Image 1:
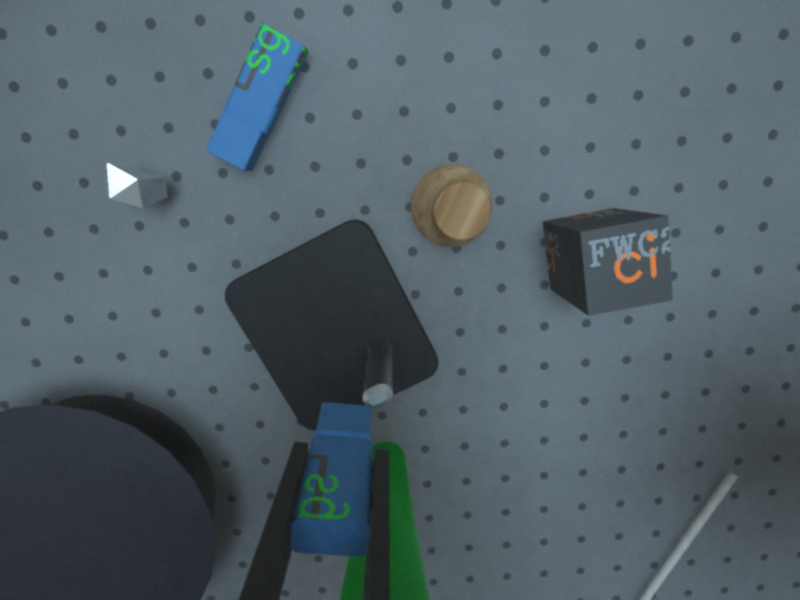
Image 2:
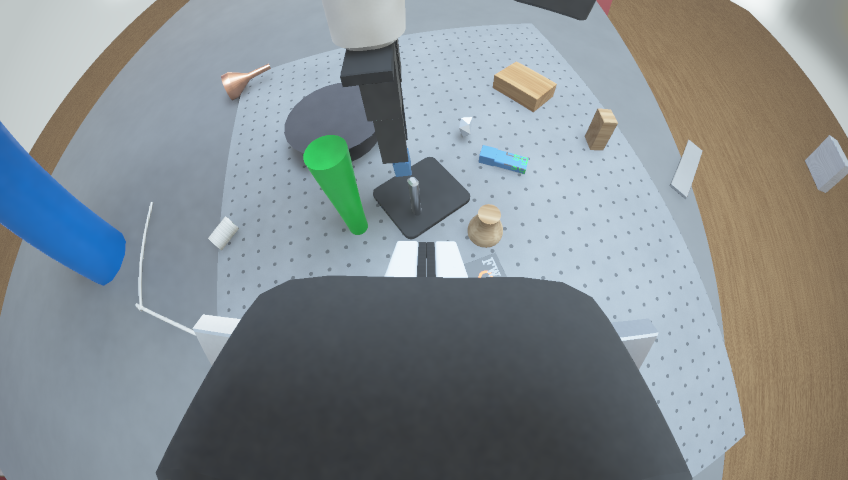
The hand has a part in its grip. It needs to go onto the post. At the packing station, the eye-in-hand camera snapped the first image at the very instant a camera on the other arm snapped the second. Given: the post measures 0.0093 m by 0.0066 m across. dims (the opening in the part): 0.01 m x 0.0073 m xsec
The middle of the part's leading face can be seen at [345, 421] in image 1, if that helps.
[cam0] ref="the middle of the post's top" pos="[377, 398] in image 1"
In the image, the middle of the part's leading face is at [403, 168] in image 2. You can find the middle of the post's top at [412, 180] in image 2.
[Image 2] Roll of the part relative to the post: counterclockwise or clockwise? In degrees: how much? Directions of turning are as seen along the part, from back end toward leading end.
clockwise, 33°
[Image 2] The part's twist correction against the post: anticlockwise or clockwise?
The twist correction is anticlockwise.
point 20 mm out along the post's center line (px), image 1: [376, 432]
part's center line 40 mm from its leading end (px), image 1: [332, 520]
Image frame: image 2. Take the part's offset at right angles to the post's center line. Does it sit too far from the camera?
Yes.
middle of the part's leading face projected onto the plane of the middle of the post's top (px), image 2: [403, 171]
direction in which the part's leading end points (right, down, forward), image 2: [0.09, 0.41, 0.91]
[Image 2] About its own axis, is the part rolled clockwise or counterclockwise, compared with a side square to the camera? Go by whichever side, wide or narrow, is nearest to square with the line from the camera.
clockwise
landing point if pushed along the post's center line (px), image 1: [346, 415]
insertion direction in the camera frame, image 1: [-0.02, -0.24, 0.97]
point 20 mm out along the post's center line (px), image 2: [410, 163]
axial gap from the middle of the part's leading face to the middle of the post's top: 3.5 mm
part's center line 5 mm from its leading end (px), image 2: [402, 164]
